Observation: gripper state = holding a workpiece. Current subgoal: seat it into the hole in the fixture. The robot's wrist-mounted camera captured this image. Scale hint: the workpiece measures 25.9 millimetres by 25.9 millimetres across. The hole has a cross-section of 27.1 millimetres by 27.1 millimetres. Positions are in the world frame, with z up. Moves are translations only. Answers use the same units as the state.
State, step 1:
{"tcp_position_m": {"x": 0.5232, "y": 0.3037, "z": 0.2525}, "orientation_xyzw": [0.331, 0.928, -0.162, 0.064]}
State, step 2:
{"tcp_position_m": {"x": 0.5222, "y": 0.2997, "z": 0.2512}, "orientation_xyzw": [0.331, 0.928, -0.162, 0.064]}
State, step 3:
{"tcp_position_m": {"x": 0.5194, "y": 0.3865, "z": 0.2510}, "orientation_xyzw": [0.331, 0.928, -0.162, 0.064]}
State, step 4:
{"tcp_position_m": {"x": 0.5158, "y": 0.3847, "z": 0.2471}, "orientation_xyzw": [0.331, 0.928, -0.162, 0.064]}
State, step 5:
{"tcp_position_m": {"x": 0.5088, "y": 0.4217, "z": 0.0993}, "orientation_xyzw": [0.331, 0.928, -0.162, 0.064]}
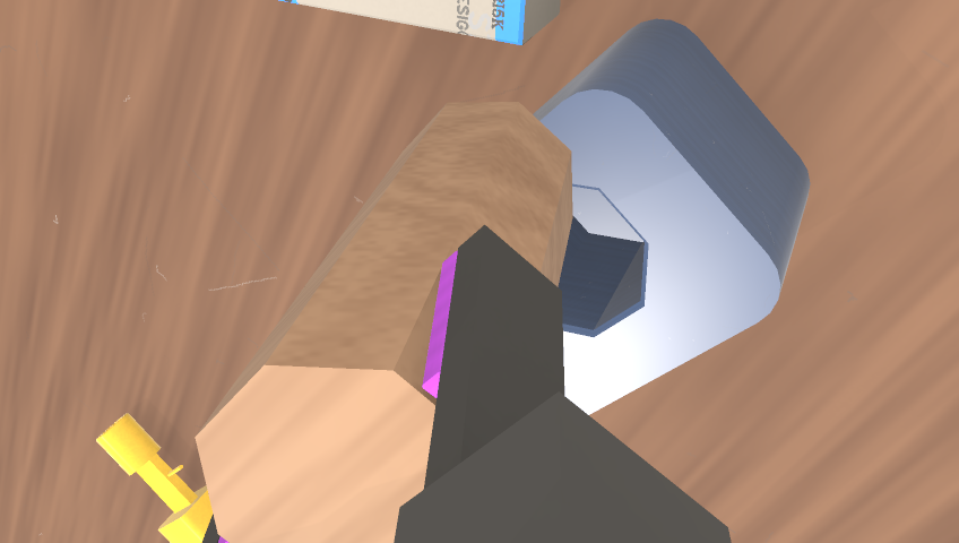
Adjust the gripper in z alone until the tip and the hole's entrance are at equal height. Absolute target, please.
{"x": 0.5088, "y": 0.4217, "z": 0.0897}

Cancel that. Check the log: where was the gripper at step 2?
{"x": 0.5222, "y": 0.2997, "z": 0.2512}

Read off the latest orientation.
[0.331, 0.928, -0.162, 0.064]
